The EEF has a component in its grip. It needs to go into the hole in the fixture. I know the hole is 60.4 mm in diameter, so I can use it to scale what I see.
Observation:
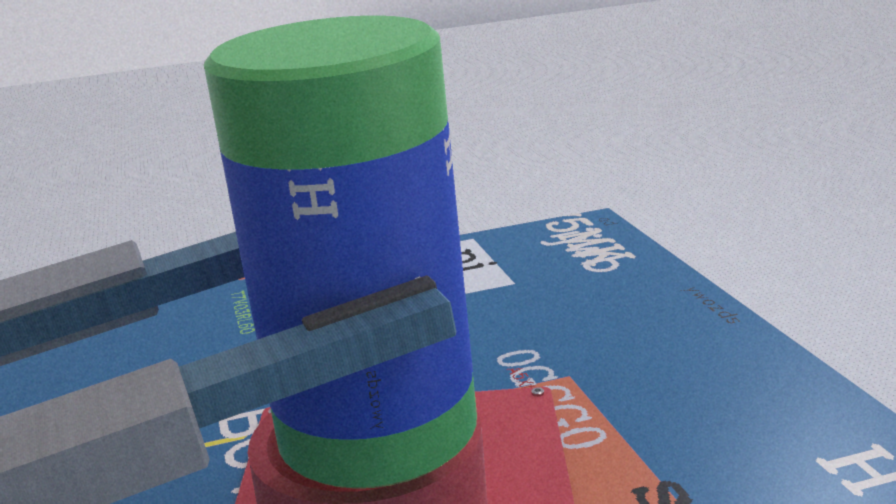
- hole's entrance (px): (365,433)
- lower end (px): (378,430)
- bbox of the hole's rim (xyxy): [266, 383, 462, 491]
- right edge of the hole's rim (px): (461,419)
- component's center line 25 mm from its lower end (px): (367,354)
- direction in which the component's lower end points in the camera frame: [0.09, 0.91, 0.41]
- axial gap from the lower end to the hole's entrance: 13.0 mm
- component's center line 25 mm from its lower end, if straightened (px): (368,352)
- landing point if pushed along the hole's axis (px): (382,469)
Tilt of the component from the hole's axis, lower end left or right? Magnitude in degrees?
right, 1°
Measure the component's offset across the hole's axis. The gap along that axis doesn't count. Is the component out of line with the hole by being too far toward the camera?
Yes
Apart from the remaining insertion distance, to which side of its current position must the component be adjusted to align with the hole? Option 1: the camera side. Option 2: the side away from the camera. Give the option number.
2
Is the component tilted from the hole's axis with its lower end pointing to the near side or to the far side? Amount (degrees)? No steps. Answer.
far side, 2°
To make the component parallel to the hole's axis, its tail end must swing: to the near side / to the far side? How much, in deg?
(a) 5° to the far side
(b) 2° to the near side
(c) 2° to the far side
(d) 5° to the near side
c
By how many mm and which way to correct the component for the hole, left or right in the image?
3.9 mm left
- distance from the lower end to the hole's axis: 21.2 mm
